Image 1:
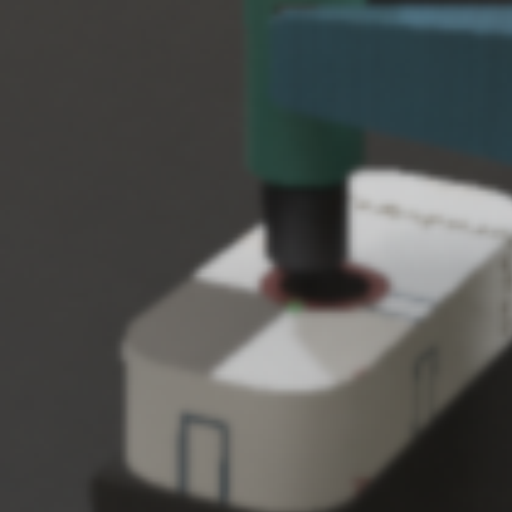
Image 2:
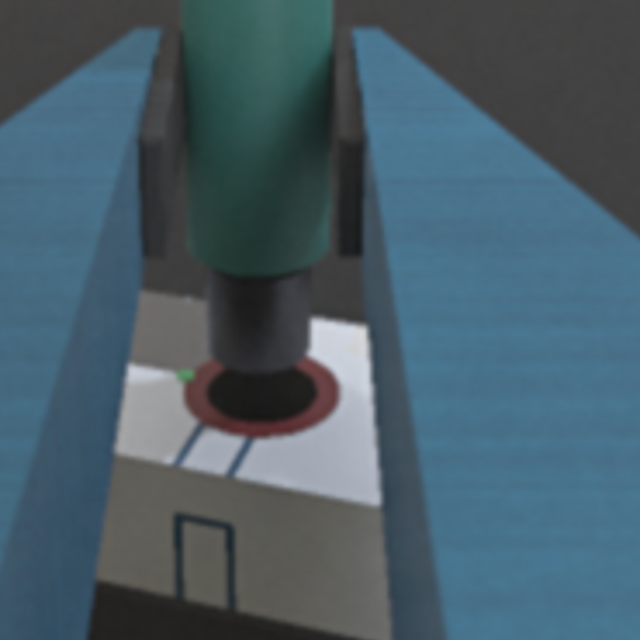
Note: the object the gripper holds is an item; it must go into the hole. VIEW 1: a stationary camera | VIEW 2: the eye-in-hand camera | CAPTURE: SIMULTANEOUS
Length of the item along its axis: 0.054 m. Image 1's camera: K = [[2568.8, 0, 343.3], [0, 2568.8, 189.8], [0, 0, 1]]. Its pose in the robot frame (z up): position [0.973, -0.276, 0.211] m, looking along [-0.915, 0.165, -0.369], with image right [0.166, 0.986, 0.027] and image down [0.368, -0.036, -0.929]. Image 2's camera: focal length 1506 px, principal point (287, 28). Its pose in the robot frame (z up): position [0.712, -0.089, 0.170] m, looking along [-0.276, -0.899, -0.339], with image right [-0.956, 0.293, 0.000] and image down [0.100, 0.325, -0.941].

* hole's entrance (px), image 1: (325, 285)
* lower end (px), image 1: (307, 265)
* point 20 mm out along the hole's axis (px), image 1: (328, 139)
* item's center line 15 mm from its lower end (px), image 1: (306, 156)
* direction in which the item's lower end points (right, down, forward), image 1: [0.00, 0.93, 0.36]
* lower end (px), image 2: (258, 358)
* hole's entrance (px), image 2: (262, 391)
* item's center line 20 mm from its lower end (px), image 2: (257, 190)
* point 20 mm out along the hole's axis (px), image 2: (260, 226)
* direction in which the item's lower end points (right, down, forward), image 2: [0.00, 0.95, 0.31]
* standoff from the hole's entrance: 2.7 mm
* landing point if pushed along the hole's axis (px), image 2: (258, 379)
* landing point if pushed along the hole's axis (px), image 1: (306, 284)

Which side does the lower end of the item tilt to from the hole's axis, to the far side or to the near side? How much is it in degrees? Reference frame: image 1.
0°

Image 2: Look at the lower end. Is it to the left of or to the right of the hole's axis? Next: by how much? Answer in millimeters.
left, 0.3 mm
